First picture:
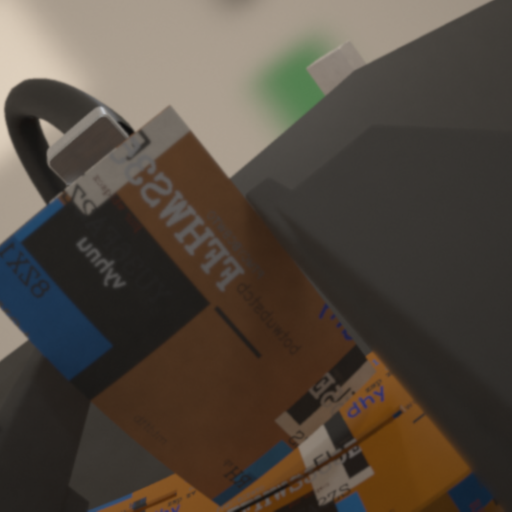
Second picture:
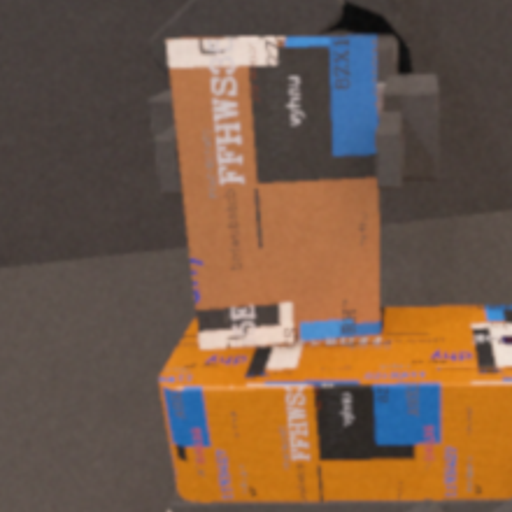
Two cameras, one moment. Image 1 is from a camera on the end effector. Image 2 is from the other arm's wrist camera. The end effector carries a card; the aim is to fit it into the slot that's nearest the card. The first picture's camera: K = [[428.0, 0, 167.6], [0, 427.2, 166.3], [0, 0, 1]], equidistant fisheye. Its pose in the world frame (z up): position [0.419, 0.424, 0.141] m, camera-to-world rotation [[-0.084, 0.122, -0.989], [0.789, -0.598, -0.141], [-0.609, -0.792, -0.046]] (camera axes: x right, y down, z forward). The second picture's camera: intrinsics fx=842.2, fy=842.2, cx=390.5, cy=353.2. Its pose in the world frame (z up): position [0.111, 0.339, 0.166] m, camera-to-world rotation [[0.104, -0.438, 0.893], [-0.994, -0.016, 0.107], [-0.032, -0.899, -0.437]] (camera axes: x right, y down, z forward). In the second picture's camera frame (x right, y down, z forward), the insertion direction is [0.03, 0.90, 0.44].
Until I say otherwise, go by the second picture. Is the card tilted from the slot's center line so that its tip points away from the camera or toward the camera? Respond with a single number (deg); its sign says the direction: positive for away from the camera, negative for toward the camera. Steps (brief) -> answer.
If it were straight, the card would be seen about 65° from end-on
It's seen about 67° from end-on
Its rear end leans 67 - 65 = 2° away from the camera, so its tip points toward the camera
So: -2
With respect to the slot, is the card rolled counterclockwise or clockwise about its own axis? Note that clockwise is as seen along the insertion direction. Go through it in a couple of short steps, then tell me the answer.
Across its tip, its midline runs from [205, 349] to [375, 334]
Matched to the slot, that would run from [207, 341] to [376, 342]
So it's rolled about 13° counterclockwise
So: Counterclockwise
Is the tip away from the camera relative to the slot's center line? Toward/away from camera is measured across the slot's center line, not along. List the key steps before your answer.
The second picture: tip at [291, 341], slot at [302, 343]
The first picture: tip at [301, 443], slot at [308, 471]
Let g be the gap along the axis, d the offset away from the second picture's camera, and s the offset to the right in the second picture
s ≈ -3.1 mm
In the second picture it looks 0.9 mm out along the axis: 0.91 g + 0.42 d = 0.9
In the first picture it looks 7.1 mm out along the axis: 0.69 g - 0.71 d + 0.09 s = 7.1
Solving: g = 4.0 mm, d = -6.5 mm
So: No
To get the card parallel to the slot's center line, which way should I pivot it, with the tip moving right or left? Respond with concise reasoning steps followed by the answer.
Tip at [291, 341]
50 mm back along its center line: [282, 175]
If it were straight, that would be at [276, 177]
The difference has a component of 5.5 px right
At about 3.65 px/mm, that's 5.5 / 3.65 = 1.5 mm
Its rear end leans asin(1.5 / 50) = 2° that way, so its tip points left
So: Right
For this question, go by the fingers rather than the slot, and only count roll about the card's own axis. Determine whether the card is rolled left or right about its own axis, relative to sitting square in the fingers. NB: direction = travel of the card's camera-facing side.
Right
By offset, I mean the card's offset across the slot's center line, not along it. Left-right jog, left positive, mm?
-3.1 mm
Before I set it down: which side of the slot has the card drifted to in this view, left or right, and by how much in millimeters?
Left, 3.1 millimeters
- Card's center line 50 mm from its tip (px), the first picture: [180, 318]
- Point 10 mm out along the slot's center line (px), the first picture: [289, 452]
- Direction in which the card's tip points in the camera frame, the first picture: [0.63, 0.77, 0.07]
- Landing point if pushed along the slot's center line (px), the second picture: [292, 353]
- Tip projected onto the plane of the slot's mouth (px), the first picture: [308, 450]
